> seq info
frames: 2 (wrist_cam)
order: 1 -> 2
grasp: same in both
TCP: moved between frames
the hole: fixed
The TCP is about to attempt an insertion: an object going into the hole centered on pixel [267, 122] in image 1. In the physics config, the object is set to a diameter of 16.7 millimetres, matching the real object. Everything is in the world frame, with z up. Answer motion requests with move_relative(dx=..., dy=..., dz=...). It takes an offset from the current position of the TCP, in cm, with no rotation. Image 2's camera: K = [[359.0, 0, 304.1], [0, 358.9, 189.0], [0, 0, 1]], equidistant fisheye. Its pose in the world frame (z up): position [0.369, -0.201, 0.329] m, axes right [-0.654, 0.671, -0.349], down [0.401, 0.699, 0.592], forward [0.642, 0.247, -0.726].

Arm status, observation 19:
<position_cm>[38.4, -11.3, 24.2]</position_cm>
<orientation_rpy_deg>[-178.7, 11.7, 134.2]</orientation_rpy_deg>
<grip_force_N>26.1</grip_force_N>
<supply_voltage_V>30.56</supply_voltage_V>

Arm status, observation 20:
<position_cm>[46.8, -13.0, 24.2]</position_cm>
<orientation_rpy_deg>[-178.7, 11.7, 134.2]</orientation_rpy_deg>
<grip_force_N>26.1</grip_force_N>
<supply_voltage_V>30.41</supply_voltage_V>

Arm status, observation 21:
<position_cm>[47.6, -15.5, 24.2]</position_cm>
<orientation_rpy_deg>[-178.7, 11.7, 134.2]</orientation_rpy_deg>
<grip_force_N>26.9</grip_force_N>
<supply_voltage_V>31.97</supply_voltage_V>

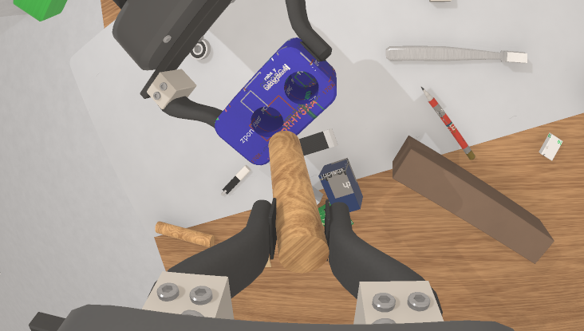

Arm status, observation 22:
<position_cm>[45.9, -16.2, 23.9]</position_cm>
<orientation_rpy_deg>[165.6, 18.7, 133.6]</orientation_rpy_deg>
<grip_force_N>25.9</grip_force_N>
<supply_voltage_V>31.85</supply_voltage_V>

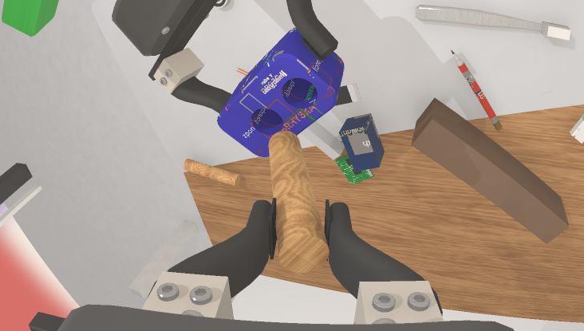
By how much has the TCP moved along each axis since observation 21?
[-1.7, -0.7, -0.3]
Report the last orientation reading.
[165.6, 18.7, 133.6]
